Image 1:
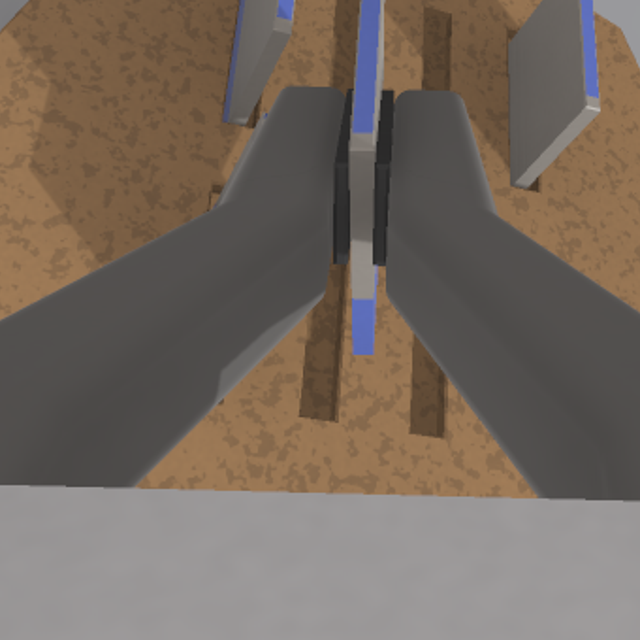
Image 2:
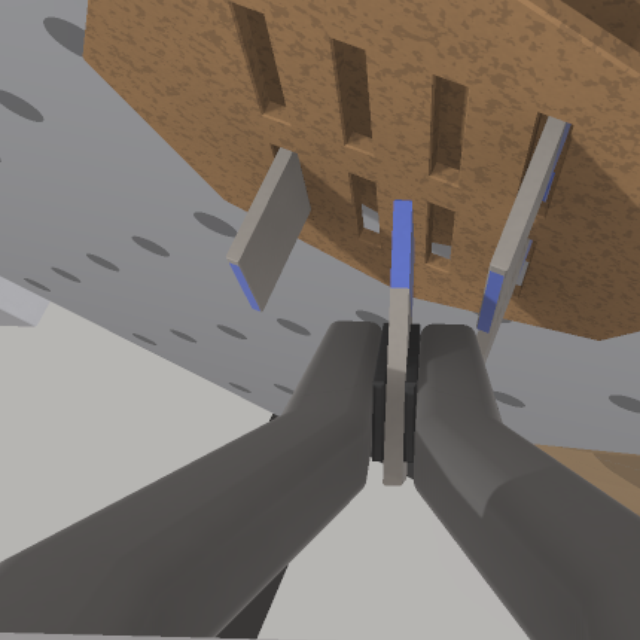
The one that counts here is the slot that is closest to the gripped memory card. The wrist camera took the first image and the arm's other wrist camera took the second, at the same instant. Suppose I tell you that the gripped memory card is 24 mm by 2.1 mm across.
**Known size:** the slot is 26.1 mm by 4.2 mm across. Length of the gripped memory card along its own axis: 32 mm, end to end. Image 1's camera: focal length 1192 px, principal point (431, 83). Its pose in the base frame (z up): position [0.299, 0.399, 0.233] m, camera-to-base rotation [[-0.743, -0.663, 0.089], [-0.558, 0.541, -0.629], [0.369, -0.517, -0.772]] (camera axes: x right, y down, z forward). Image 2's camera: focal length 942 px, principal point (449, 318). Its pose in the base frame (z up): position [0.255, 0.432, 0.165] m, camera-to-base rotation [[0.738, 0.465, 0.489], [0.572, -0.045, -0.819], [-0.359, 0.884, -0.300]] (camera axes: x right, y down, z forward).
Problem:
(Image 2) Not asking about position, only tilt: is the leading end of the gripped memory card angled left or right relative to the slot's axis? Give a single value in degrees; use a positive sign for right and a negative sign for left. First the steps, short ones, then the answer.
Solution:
Leading end at (405, 225)
30 mm back along its center line: (396, 466)
If it were straight, that would be at (309, 445)
The difference has a component of 89.7 px right
At about 8.41 px/mm, that's 89.7 / 8.41 = 10.7 mm
Its back end leans asin(10.7 / 30) = 21° that way, so its leading end points left
So: -21
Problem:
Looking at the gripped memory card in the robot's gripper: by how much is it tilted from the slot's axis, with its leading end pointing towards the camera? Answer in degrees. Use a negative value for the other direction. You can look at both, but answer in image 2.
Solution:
7
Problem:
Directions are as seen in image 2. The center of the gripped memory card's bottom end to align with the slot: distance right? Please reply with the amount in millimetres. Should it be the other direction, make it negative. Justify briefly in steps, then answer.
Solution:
Leading end at (405, 225), slot at (447, 137)
Gap along the axis ≈ 13.4 mm
Pushed straight in, it lands at (443, 137)
Its miss has a component of 3.1 px left
Scale that way ≈ 7.72 px/mm
Offset = 3.1 / 7.72 = 0.4 mm
So: 0.4
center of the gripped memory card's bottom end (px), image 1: (368, 258)
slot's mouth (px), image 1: (326, 307)
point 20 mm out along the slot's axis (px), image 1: (384, 235)
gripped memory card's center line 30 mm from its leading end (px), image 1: (368, 62)
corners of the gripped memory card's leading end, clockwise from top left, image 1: (364, 171), (382, 172), (373, 356), (352, 355)
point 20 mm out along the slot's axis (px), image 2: (388, 271)
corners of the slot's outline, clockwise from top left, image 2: (434, 76), (468, 88), (457, 186), (430, 176)
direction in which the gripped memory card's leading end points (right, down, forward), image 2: [0.03, -0.99, 0.15]
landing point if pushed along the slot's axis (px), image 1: (330, 304)
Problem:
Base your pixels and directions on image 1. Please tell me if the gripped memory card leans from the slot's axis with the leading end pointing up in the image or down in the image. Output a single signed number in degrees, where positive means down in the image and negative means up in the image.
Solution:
10
